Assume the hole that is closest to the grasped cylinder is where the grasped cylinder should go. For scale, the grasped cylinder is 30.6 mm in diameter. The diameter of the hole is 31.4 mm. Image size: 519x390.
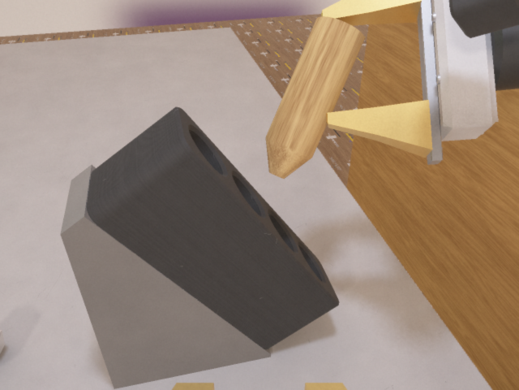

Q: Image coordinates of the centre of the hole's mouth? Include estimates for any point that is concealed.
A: (248, 194)
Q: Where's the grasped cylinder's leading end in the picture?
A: (276, 175)
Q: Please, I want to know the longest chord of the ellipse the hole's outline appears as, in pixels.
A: 51 px
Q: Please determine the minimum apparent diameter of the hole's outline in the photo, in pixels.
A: 10 px
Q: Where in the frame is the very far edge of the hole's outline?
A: (252, 191)
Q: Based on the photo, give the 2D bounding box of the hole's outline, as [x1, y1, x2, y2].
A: [233, 173, 263, 215]
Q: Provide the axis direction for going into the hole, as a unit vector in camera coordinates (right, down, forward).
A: [-0.81, 0.56, 0.18]
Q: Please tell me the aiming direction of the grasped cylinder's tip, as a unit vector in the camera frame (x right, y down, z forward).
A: [-0.40, 0.91, 0.09]
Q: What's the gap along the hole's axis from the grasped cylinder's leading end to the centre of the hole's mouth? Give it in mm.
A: 20 mm
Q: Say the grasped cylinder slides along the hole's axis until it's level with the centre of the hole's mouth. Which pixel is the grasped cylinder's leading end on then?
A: (249, 194)
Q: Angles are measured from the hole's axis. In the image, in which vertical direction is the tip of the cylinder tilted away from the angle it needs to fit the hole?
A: Down
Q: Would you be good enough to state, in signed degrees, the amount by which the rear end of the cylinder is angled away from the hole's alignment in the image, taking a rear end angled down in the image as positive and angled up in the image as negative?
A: -31.4°
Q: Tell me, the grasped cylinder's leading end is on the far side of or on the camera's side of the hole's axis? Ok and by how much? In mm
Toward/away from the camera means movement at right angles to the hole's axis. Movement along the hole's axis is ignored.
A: Unclear from this view: somewhere between 8 mm to the camera's side and 6 mm to the far side. A closer look or another angle would help.
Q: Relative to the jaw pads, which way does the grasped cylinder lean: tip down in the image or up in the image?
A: Down
